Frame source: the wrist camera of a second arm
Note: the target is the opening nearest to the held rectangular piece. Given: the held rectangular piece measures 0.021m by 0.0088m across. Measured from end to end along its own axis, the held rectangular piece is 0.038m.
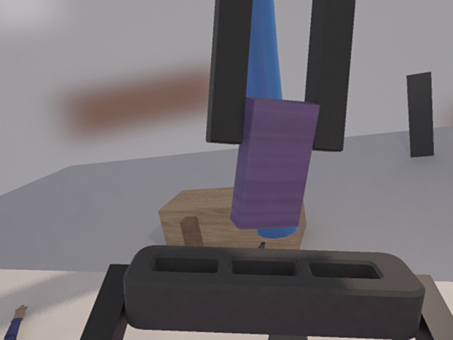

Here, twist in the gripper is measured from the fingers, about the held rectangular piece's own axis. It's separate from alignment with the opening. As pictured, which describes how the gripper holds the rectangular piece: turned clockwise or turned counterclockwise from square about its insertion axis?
It's held turned counterclockwise from square.
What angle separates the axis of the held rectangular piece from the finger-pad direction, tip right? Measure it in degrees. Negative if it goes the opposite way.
0
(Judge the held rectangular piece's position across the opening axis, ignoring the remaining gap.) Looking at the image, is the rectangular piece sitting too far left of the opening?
Yes
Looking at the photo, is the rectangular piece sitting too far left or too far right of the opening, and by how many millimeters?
Too far left, 0.7 mm
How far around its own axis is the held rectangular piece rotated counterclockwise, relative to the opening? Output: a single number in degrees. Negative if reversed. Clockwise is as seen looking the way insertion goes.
+21
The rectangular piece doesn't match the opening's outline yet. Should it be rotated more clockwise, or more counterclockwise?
It should be rotated more clockwise.
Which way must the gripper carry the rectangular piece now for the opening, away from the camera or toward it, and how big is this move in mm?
Away from the camera, 2.1 mm.
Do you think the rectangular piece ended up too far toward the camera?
Yes
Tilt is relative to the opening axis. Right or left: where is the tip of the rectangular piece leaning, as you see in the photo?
left
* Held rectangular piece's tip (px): [264, 222]
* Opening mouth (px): [264, 265]
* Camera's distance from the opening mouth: 12.8 cm
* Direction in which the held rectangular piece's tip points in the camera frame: [-0.11, 0.96, 0.27]
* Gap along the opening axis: 0.0166 m
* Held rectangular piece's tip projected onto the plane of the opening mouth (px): [261, 268]
